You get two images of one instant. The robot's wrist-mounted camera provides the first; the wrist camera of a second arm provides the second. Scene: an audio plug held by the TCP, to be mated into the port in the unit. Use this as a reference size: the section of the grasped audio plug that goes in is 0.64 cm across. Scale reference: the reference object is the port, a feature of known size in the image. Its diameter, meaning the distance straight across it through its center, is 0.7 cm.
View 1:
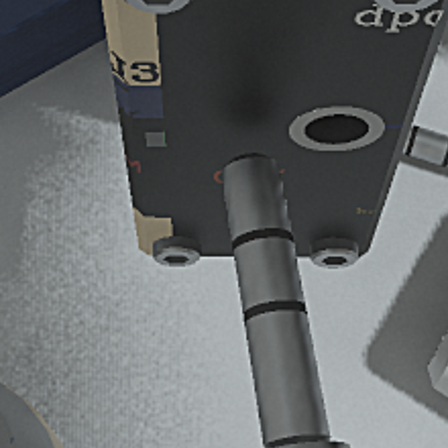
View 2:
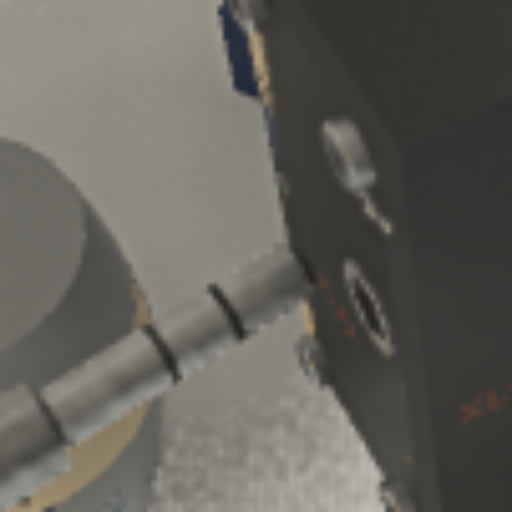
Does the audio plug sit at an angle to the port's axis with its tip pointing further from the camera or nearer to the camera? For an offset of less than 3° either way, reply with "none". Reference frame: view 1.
none
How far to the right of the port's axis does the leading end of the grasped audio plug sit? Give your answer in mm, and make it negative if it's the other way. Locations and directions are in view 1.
-9.6
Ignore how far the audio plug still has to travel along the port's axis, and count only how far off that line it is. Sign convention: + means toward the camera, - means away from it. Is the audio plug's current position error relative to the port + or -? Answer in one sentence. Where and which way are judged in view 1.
The error is -.
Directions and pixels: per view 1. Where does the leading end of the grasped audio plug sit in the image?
(248, 162)
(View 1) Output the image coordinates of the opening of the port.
(336, 129)
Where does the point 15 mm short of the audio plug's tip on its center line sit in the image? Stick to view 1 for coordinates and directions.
(271, 296)
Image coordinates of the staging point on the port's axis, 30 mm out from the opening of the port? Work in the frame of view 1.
(360, 419)
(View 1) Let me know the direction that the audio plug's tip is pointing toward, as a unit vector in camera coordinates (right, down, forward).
[-0.10, -0.83, 0.55]
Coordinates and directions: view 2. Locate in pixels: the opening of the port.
(368, 308)
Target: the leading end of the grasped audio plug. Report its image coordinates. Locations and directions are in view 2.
(303, 265)
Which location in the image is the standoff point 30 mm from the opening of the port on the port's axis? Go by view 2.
(84, 443)
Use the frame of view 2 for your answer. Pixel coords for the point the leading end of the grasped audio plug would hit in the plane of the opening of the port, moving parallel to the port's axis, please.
(327, 254)
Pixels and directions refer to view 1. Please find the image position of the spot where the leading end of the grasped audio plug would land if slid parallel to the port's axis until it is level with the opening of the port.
(248, 139)
